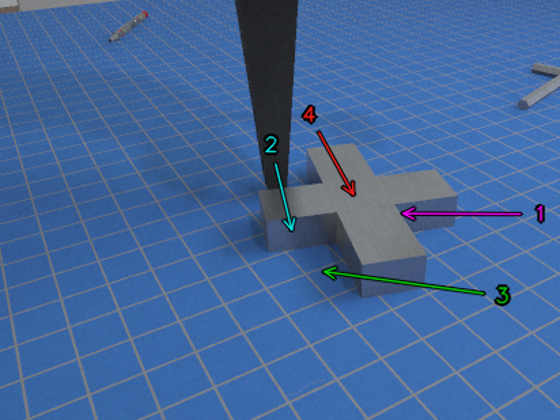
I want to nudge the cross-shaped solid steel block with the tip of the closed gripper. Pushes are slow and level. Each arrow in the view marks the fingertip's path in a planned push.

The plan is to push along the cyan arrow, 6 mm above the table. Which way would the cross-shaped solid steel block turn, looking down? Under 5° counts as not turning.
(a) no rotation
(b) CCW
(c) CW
b
